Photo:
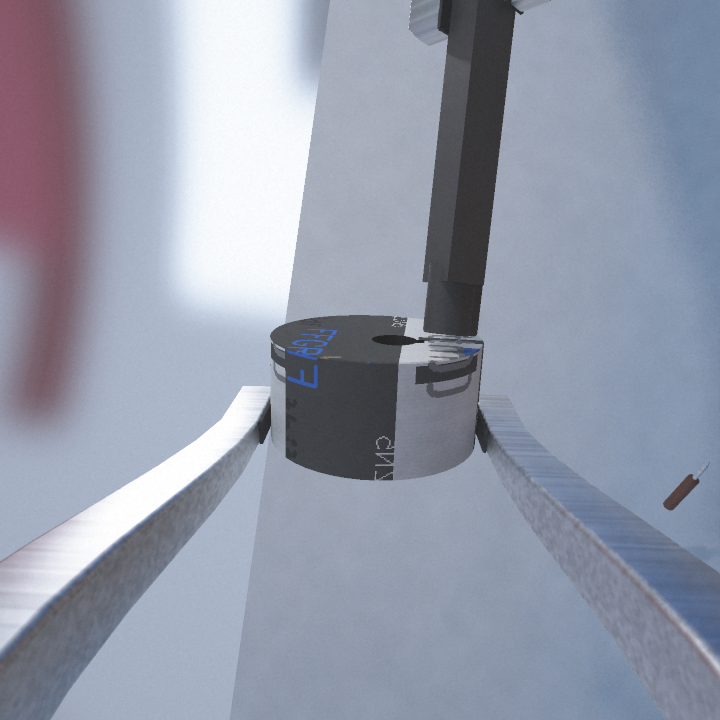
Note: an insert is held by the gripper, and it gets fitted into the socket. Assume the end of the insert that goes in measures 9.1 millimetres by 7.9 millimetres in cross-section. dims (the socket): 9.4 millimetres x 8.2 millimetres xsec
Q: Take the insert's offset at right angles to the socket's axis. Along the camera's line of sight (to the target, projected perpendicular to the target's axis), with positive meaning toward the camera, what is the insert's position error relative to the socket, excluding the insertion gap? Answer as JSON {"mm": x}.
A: {"mm": 4}
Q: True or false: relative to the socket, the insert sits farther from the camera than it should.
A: False
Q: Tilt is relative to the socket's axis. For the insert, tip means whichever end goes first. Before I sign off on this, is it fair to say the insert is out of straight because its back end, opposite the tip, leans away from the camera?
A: Yes
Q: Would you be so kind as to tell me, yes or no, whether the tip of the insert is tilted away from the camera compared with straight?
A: No
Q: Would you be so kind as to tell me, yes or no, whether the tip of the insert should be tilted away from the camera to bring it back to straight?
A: Yes
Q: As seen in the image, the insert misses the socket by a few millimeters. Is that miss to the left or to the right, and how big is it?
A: To the right, 9 mm
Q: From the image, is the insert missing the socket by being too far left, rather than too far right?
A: No
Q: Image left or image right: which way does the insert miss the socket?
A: Image right
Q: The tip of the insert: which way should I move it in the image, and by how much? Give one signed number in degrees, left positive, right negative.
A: -3°
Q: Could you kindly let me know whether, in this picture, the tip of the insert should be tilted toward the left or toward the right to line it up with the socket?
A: The tip should be tilted toward the right.
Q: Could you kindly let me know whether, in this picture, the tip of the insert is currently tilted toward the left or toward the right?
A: The tip is tilted toward the left.
